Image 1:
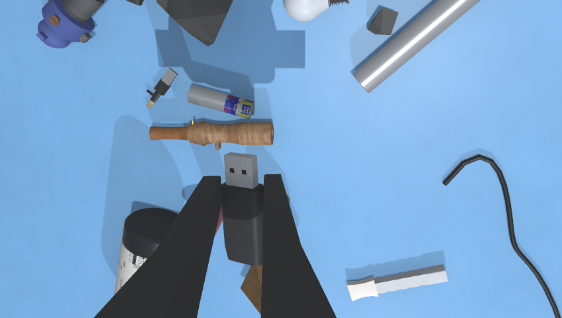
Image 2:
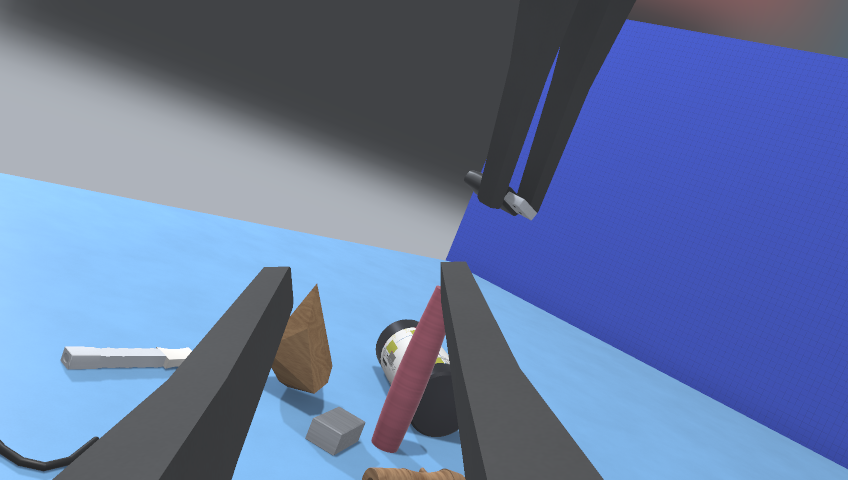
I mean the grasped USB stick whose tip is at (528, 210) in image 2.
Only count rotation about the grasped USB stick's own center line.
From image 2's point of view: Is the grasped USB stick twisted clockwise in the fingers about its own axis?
yes

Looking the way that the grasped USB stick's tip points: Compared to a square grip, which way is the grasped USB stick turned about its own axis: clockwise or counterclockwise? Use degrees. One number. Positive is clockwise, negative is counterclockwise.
-28

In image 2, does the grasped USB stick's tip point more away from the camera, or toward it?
toward
